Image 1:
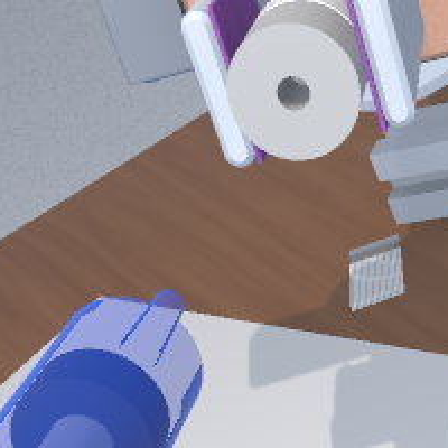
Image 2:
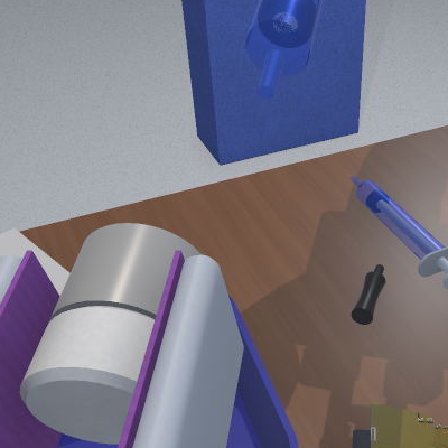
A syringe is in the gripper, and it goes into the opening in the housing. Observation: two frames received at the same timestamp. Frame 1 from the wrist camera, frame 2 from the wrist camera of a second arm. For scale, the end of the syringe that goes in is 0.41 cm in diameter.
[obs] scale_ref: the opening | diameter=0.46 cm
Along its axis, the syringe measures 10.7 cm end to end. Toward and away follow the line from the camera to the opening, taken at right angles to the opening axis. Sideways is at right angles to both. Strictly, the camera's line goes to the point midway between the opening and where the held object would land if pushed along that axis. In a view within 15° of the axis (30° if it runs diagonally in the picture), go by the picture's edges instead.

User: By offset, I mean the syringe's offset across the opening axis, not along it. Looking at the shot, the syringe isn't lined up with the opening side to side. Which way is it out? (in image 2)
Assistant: Right
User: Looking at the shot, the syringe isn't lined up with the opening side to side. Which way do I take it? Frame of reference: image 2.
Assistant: Left
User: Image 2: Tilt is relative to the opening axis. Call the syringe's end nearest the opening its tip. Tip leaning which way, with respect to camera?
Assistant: Away from the camera.
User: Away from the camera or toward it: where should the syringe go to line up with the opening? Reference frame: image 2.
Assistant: Toward it
